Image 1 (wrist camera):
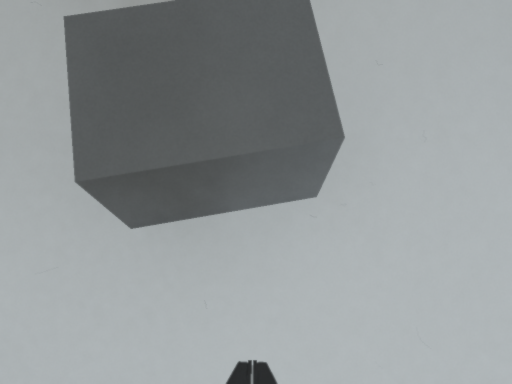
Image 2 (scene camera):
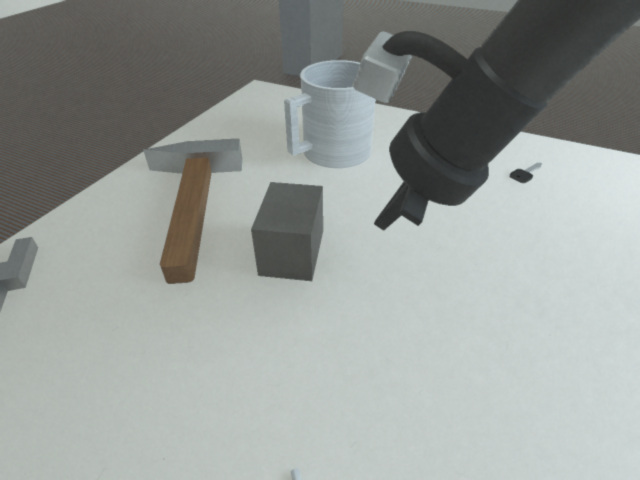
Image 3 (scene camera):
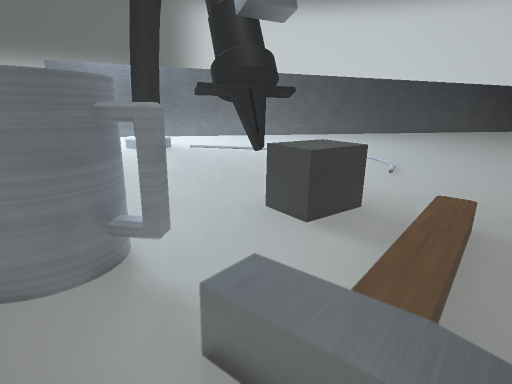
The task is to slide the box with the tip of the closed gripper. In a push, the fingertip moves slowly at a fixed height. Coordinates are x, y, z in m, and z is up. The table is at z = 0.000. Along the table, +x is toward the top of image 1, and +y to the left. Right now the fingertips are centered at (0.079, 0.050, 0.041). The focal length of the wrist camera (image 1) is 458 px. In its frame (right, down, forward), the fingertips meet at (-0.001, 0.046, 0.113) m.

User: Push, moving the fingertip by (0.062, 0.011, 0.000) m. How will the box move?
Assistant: It slides along with almost no turn.
